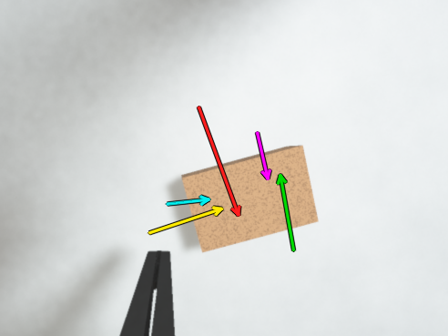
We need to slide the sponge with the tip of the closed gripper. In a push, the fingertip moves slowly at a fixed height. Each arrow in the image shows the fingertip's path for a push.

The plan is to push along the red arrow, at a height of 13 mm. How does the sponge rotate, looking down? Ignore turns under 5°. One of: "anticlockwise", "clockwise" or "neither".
anticlockwise
